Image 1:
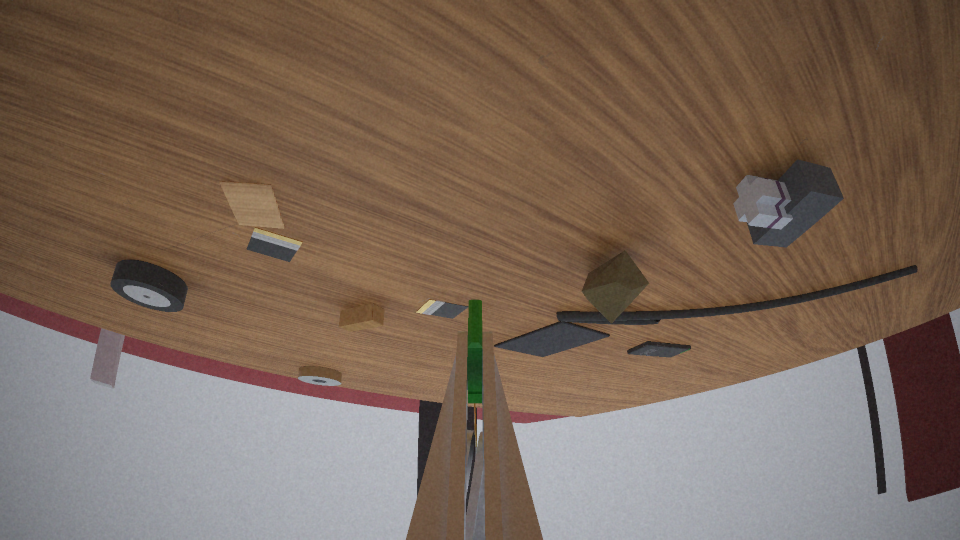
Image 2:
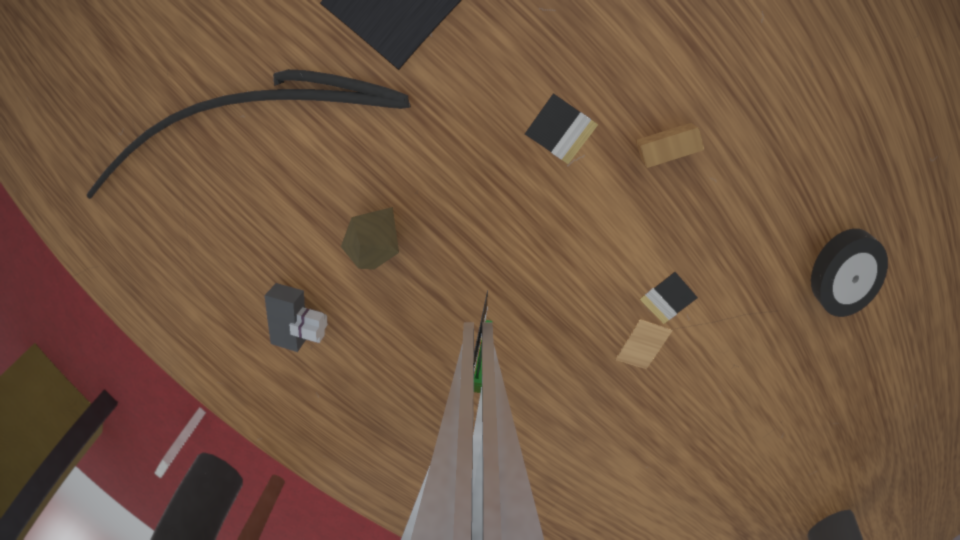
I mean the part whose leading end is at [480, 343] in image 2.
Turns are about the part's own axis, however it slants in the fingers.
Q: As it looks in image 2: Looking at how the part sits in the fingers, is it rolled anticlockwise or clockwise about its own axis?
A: clockwise

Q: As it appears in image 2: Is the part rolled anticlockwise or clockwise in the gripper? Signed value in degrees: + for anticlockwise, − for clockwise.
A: -11

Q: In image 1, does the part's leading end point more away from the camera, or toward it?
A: toward

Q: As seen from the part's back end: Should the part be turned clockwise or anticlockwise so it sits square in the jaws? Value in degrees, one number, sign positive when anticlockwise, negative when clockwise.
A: 11

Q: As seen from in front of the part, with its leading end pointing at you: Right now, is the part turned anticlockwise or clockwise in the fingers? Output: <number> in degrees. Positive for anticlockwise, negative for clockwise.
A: 11
